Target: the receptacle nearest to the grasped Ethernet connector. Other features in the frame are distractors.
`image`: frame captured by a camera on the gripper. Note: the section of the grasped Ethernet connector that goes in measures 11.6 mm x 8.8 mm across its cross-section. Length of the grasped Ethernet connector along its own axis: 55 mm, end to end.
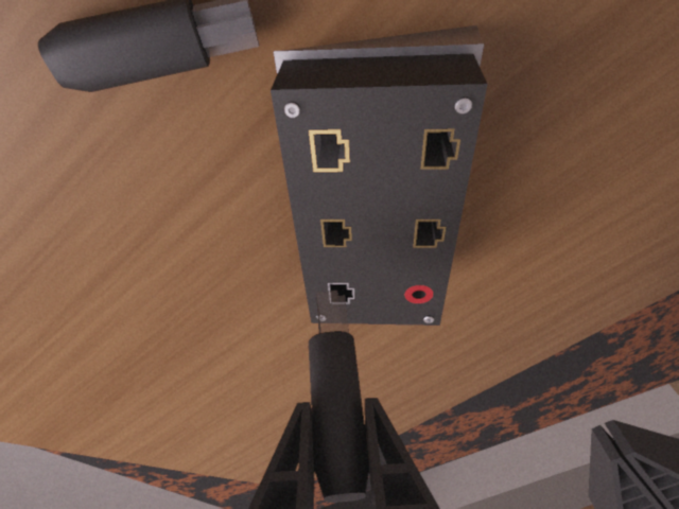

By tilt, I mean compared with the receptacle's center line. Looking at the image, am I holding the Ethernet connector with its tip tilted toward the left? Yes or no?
Yes
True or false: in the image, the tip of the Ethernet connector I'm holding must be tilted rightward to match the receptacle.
True
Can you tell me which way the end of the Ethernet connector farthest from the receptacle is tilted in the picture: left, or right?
Right
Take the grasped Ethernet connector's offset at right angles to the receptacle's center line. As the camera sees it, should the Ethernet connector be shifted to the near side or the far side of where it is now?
the near side
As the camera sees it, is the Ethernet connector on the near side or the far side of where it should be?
the far side
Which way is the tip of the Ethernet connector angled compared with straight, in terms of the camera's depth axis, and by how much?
Toward the camera, 6°
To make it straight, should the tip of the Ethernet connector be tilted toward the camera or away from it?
The tip should be tilted 6° away from the camera.
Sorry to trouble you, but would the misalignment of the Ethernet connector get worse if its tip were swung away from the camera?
No
